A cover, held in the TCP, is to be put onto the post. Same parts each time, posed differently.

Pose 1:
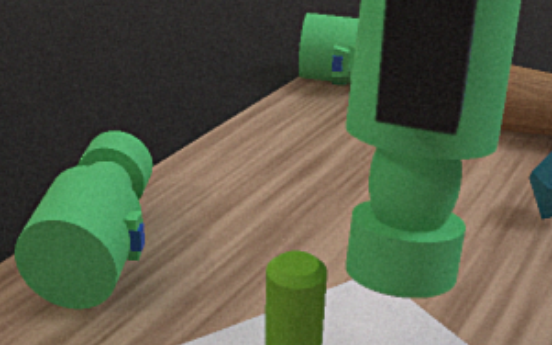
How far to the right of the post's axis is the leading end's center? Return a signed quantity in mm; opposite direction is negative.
22.6
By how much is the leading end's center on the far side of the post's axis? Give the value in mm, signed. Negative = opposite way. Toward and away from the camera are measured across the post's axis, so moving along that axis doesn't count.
-3.7

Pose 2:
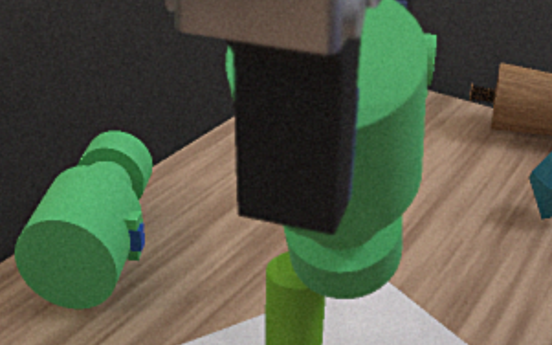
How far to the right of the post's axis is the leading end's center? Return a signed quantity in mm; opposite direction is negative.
10.3
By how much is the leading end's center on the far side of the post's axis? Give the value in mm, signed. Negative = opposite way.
-2.2
